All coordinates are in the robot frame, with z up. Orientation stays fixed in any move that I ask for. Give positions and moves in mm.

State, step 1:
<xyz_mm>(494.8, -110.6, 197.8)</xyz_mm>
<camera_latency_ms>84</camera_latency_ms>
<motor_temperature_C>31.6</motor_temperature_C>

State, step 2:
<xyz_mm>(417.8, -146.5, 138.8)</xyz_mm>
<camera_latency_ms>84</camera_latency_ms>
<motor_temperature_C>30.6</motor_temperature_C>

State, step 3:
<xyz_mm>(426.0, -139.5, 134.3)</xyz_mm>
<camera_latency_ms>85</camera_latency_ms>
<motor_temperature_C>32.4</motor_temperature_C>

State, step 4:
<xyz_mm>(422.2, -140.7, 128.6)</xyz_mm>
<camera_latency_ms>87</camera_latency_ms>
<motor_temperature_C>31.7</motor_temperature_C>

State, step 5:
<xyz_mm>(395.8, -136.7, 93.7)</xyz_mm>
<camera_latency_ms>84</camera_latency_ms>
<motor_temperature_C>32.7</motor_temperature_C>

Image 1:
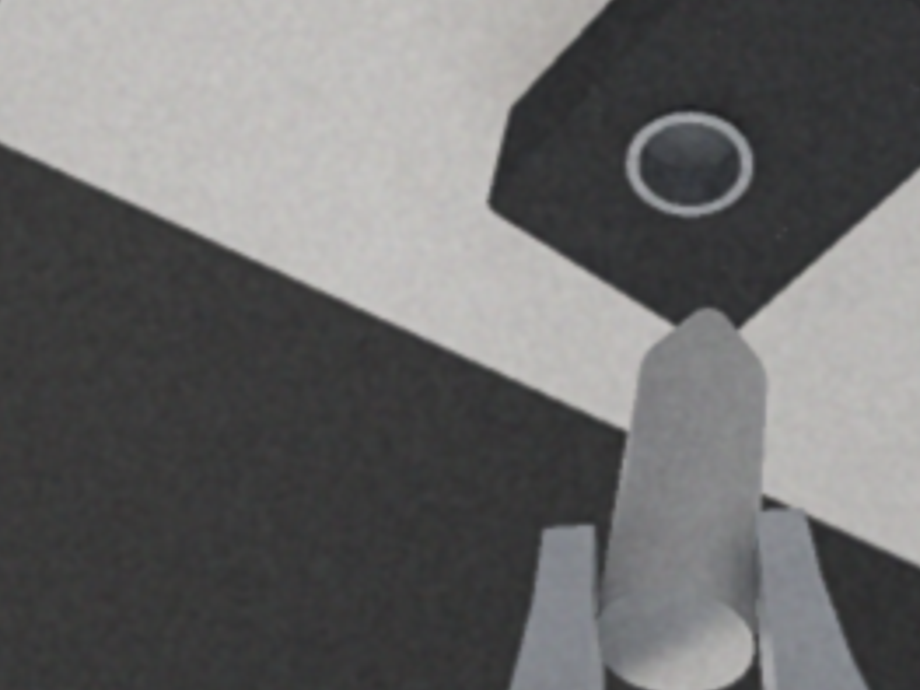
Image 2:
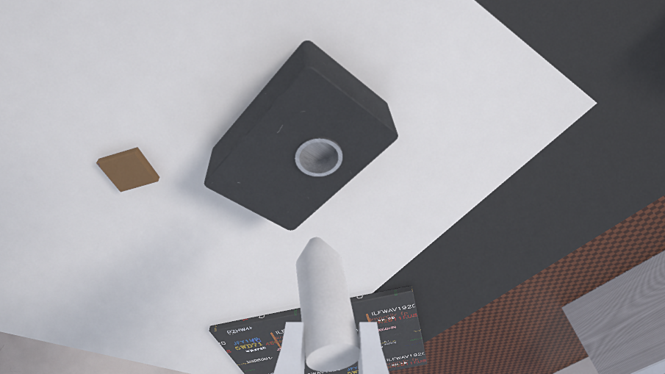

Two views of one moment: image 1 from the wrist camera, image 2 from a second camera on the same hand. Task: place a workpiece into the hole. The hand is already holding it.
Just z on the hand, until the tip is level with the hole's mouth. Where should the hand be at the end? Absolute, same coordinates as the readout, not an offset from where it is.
(395.8, -136.7, 56.2)
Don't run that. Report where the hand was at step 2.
(417.8, -146.5, 138.8)
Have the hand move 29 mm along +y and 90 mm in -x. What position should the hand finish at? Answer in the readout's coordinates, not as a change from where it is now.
(305.8, -107.7, 93.7)
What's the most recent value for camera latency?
84 ms
